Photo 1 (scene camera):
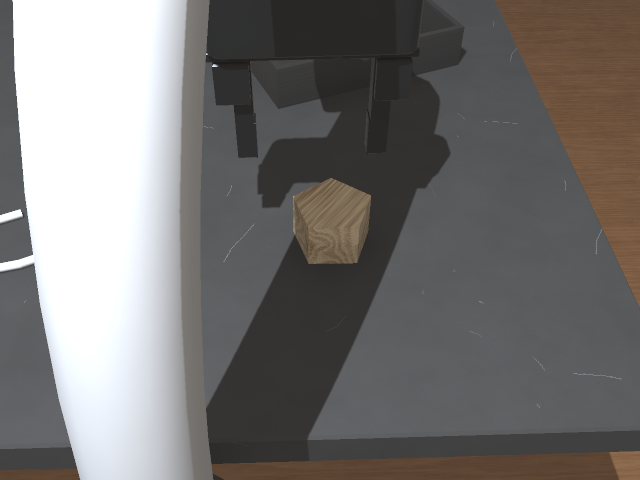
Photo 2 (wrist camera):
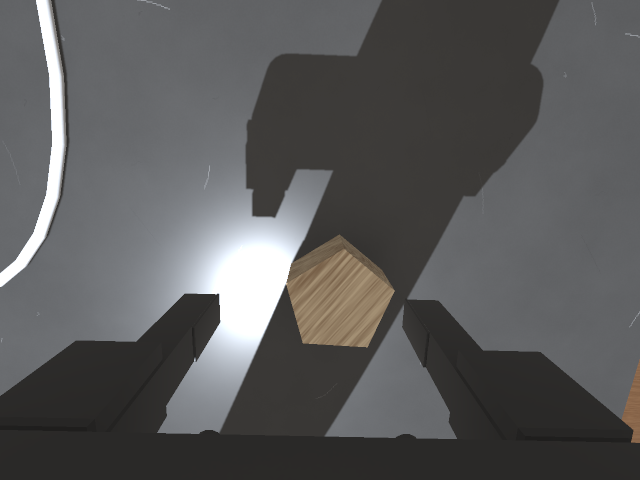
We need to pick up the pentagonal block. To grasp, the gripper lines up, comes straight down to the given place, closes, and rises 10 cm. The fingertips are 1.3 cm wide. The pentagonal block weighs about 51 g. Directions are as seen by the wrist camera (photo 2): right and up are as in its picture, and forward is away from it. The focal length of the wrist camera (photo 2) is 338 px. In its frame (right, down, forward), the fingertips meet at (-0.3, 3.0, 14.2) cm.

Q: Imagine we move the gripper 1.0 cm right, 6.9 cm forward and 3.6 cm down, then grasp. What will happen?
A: The fingers miss it, and close on air.

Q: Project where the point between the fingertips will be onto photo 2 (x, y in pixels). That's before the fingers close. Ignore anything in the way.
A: (330, 344)

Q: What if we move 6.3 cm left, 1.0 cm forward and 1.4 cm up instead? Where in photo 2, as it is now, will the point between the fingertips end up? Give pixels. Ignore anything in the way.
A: (171, 274)

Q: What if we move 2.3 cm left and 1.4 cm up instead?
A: (257, 277)
